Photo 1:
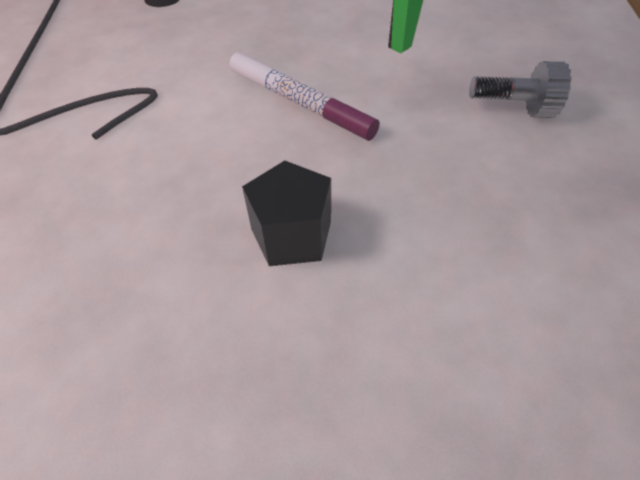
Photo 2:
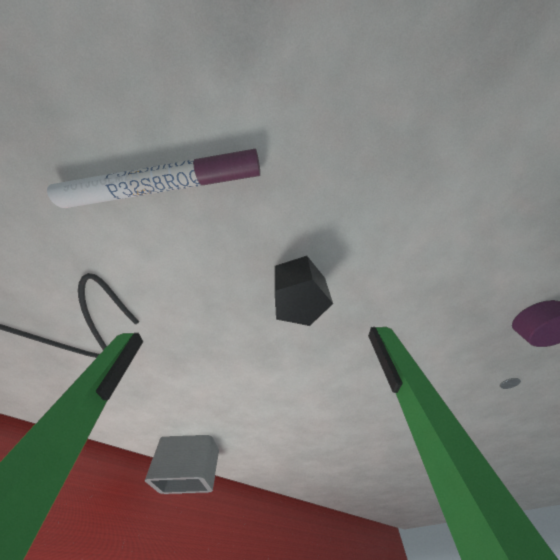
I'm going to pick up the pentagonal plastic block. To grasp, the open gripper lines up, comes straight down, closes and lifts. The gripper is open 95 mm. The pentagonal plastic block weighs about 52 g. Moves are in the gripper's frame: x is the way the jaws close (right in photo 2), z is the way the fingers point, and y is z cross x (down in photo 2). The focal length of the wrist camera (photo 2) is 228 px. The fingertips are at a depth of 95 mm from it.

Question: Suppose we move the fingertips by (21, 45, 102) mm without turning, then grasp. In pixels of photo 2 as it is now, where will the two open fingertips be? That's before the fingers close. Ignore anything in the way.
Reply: (238, 282) and (343, 279)

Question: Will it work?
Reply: Yes

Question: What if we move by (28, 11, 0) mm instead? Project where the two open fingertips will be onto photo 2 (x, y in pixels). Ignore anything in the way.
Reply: (212, 351) and (425, 346)

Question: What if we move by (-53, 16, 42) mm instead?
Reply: (96, 302) and (253, 299)
